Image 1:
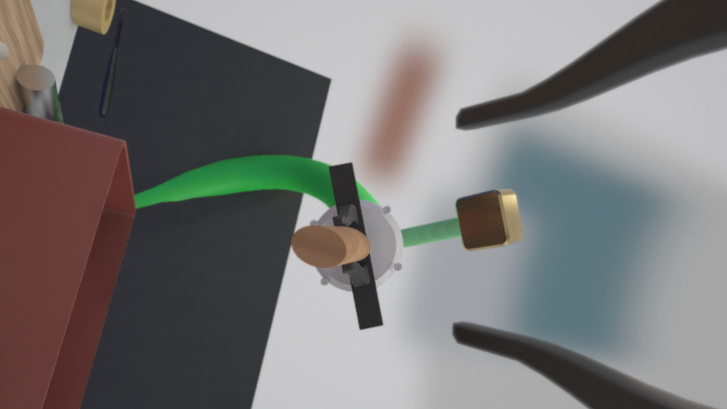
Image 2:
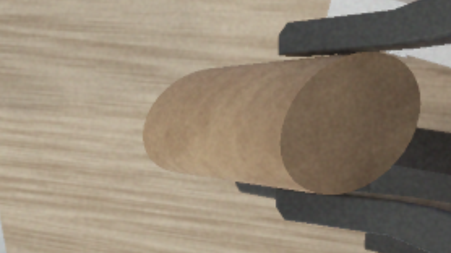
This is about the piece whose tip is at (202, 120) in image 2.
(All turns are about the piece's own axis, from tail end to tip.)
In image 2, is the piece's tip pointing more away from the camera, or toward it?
Away
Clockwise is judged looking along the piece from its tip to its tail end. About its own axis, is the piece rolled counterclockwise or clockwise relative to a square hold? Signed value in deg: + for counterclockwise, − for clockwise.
-27.1
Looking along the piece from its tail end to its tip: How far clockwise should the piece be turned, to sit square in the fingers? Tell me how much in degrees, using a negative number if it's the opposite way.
27.1
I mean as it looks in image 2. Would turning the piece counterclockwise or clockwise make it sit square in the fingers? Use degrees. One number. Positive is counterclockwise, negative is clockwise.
-27.1
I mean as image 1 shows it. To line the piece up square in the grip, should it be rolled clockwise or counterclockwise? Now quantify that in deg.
Counterclockwise, 27.1°
